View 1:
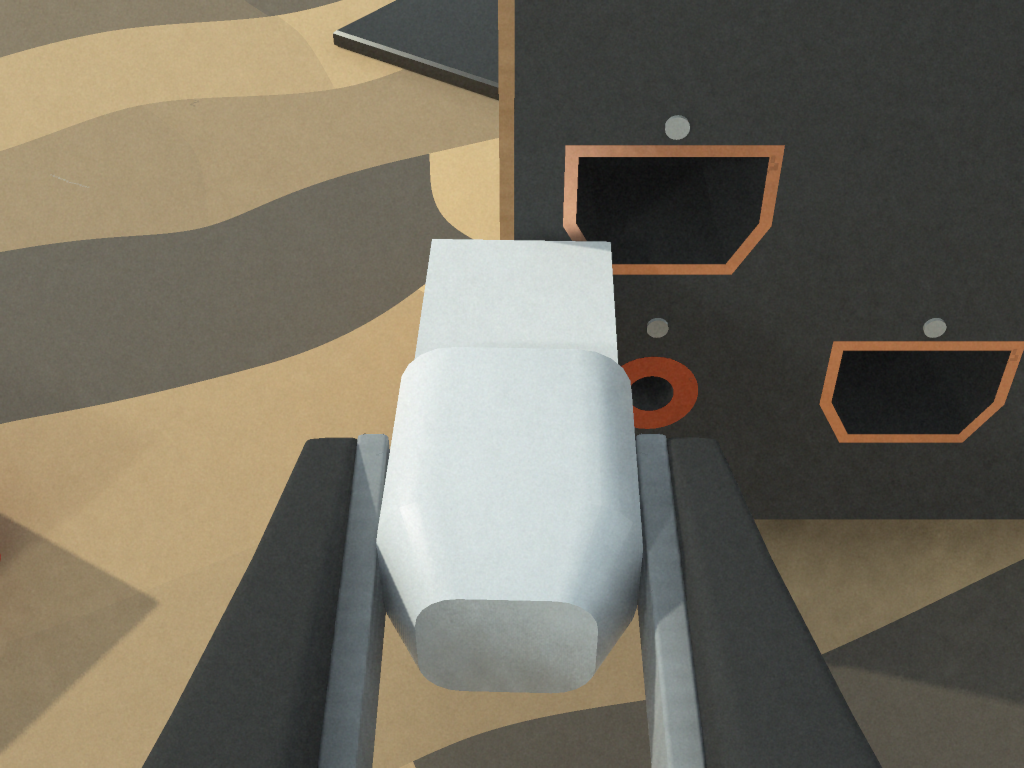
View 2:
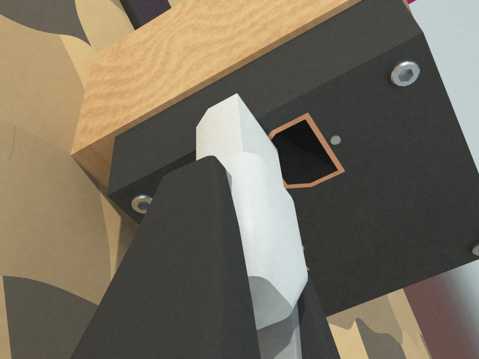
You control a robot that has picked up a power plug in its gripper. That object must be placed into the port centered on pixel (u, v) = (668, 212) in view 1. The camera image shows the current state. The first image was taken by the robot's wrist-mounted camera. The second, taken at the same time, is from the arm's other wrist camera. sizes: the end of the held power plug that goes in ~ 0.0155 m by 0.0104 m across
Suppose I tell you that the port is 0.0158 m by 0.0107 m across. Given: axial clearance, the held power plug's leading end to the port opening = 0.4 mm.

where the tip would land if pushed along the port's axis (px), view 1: (520, 284)
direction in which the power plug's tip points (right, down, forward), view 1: [0.03, -0.65, 0.76]
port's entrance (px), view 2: (298, 157)
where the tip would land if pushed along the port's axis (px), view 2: (234, 132)
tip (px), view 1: (520, 287)
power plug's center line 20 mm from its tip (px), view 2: (240, 206)
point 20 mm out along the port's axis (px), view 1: (696, 358)
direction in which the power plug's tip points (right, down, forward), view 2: [-0.06, -0.66, 0.75]
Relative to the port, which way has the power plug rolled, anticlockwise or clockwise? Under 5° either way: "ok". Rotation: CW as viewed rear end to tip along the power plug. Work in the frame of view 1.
ok
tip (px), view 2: (234, 133)
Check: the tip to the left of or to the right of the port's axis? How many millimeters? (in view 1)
13.5 mm left
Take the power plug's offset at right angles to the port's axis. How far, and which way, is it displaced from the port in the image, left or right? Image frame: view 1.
13.5 mm left
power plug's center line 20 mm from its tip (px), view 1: (514, 439)
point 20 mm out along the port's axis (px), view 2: (316, 230)
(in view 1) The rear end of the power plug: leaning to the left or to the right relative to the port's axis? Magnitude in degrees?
2° left
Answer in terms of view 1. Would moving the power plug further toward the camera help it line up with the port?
Yes
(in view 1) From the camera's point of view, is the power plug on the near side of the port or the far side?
The far side.
